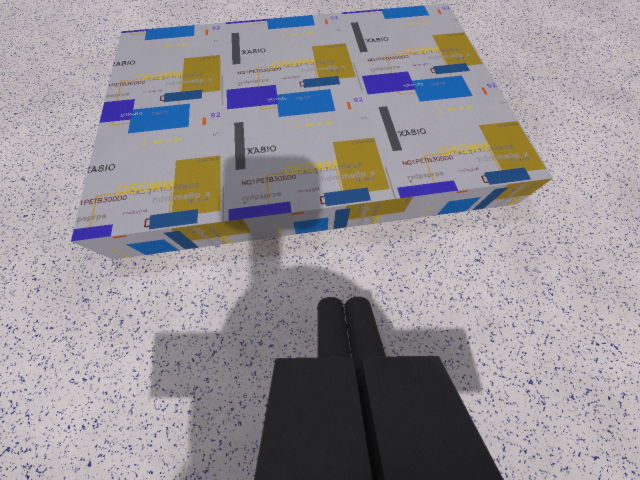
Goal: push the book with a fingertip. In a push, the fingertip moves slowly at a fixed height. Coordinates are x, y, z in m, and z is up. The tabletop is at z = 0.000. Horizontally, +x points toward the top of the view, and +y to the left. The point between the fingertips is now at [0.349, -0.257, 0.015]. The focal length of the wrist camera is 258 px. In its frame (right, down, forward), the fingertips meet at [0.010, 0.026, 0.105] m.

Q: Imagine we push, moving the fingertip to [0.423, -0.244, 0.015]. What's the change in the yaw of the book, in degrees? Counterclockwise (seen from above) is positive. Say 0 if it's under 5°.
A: 0
